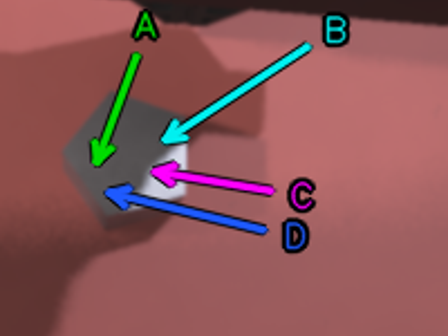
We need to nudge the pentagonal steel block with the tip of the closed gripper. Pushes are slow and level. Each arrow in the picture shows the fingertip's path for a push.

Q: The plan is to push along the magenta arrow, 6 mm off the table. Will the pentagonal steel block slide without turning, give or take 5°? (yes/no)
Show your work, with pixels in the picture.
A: The push goes from (270, 190) to (155, 171).
In the picture, it goes mostly left.
The center of mass is at (128, 163). Projected to the push's height, it's at (127, 167).
The push's line passes through the center of mass.
Pushing left, through the center of mass, slides it with almost no turn.
Answer: yes
